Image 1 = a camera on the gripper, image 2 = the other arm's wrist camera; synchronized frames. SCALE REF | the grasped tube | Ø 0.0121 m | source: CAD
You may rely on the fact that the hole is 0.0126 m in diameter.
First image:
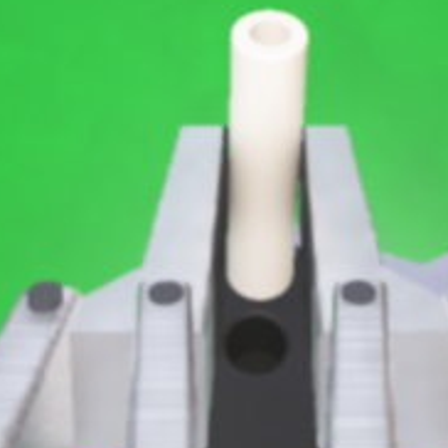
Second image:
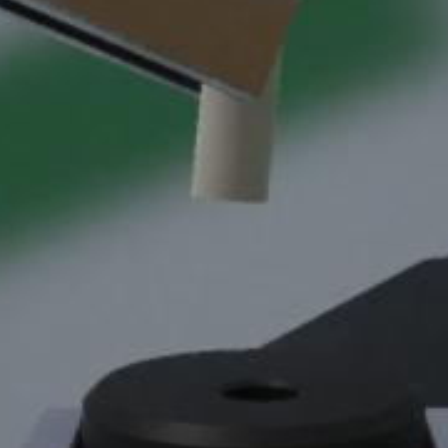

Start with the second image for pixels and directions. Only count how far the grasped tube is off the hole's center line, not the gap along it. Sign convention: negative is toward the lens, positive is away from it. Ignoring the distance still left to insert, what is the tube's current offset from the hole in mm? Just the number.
-1.7

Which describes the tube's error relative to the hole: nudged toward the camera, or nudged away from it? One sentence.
It's nudged toward the camera.

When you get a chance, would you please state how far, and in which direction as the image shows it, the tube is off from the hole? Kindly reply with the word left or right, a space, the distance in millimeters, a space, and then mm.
left 5.0 mm

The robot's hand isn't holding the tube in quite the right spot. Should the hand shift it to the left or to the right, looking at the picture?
It should shift it to the right.

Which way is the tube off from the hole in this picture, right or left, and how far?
Left, 5.0 mm

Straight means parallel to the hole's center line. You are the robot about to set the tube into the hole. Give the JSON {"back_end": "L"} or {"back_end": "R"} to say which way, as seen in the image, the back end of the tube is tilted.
{"back_end": "R"}

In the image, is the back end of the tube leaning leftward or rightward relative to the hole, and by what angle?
Rightward, 5°

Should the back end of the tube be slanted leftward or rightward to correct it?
It should be slanted leftward.
